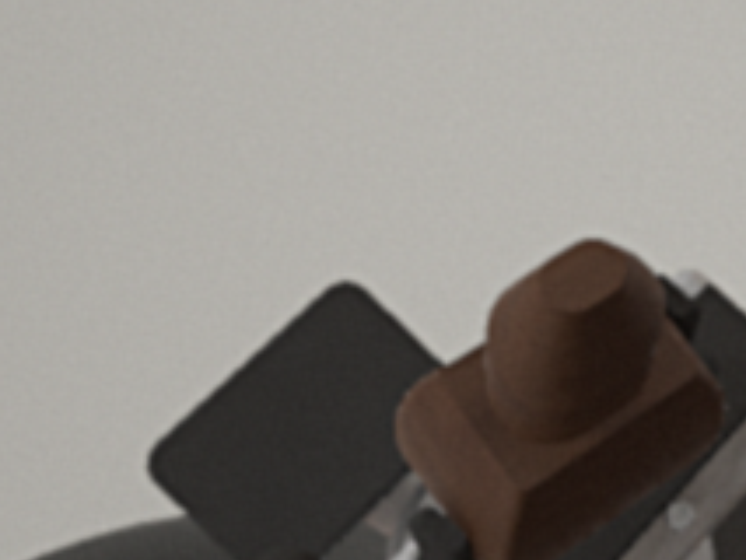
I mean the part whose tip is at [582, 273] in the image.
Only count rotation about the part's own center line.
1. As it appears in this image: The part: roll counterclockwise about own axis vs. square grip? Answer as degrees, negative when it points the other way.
-11.5
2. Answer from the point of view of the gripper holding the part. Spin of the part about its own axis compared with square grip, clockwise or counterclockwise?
Counterclockwise
